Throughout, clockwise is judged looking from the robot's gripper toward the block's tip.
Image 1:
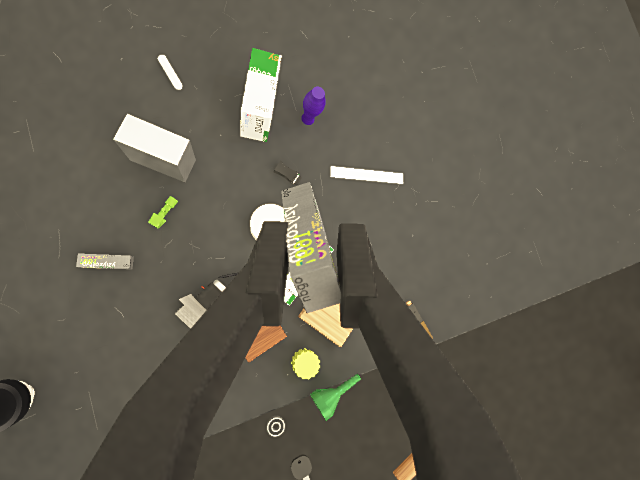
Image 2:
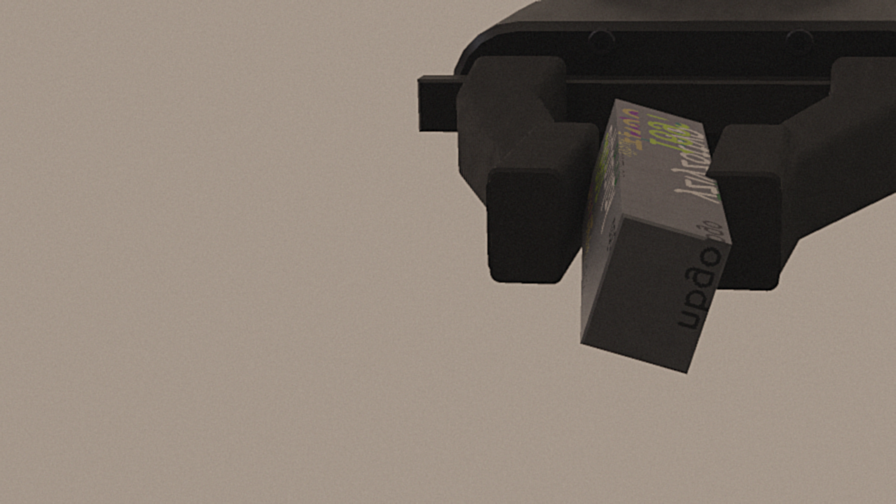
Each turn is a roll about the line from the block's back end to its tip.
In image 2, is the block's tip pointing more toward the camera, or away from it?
toward
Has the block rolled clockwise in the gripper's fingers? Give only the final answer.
no
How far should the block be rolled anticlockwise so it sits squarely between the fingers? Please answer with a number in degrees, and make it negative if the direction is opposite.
-18
